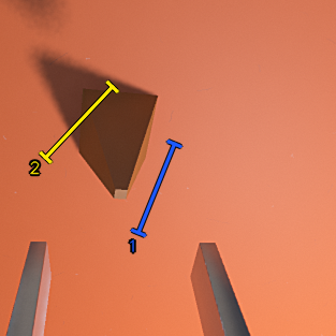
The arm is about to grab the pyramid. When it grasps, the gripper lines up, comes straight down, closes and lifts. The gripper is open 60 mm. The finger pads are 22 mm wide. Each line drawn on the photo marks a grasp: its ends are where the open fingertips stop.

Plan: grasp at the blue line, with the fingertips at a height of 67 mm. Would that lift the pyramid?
No
